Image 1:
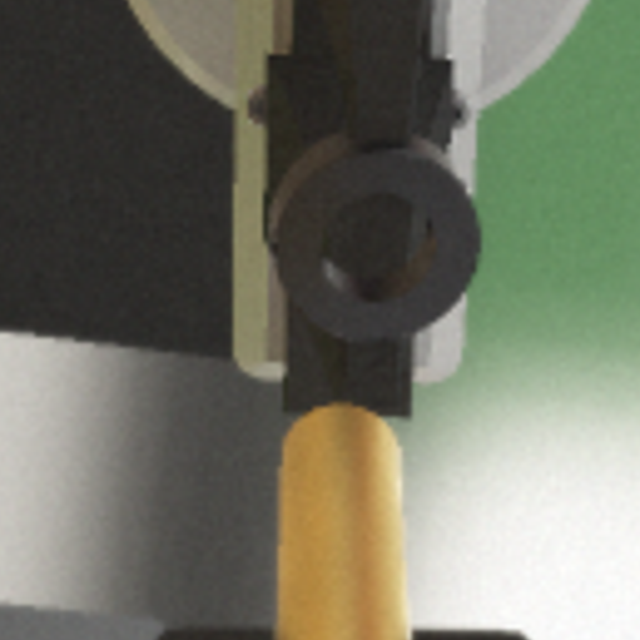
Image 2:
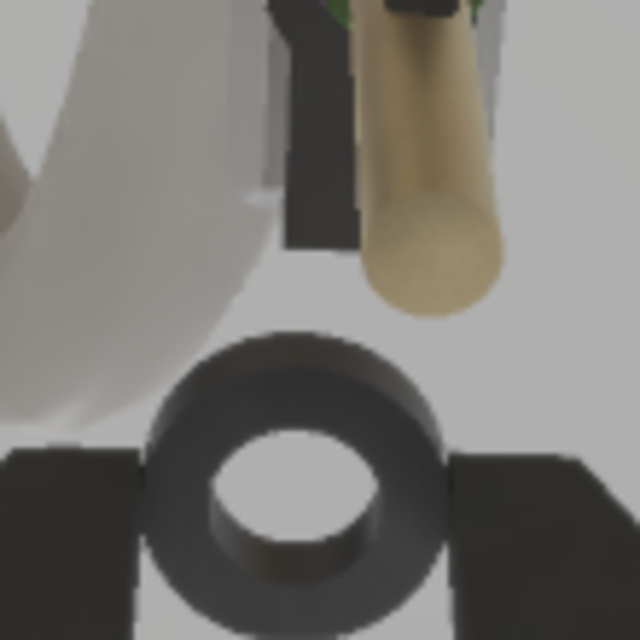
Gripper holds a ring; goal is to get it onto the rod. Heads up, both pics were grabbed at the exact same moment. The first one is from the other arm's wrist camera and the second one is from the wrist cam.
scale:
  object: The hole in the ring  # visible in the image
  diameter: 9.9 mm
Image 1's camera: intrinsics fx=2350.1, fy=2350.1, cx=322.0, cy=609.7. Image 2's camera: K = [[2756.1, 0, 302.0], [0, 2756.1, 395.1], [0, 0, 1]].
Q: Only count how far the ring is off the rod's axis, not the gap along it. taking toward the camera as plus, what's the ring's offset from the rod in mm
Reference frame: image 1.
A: +9 mm
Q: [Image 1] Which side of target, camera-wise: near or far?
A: Near.
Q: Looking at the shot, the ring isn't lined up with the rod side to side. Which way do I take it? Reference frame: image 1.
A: Left
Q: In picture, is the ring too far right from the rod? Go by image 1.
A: Yes
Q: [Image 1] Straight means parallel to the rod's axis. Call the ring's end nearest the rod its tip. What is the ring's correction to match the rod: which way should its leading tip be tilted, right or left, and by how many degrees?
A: Left, 5.7 degrees
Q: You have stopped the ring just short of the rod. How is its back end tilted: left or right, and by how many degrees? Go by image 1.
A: Left, 5.7°
